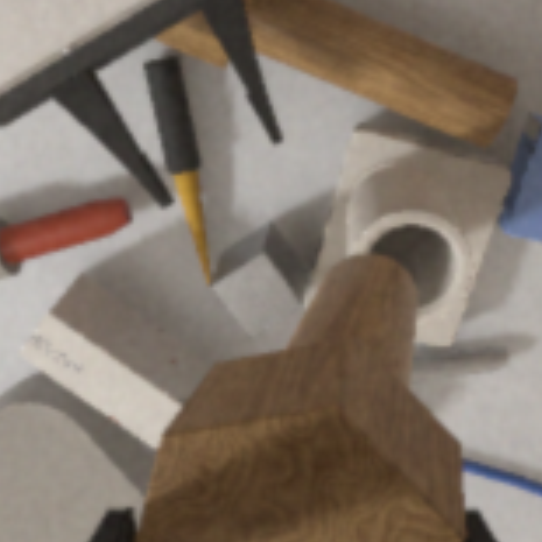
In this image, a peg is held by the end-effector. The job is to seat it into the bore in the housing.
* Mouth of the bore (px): (411, 269)
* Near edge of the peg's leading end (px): (359, 253)
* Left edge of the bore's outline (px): (366, 277)
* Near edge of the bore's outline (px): (403, 226)
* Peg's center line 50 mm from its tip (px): (347, 367)
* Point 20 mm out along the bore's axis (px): (417, 292)
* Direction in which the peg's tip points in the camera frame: [0.18, -0.23, 0.96]
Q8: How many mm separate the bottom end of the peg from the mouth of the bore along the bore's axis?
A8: Hard to tell at this size: probably 33 to 61 mm. A closer look would help.
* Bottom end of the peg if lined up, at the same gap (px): (423, 317)
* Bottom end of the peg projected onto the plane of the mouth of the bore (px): (363, 255)
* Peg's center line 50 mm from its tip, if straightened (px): (377, 391)
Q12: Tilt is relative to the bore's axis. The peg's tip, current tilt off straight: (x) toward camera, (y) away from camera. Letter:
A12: y
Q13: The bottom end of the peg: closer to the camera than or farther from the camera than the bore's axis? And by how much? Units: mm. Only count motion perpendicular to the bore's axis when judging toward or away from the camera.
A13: Closer, 6.9 mm
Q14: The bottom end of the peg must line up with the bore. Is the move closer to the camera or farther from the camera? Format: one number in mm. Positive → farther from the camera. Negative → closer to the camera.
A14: +6.9
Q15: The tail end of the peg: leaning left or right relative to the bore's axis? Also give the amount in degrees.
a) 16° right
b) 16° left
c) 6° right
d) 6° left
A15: d
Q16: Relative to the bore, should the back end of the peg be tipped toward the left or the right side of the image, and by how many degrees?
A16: Toward the right side, 6 degrees
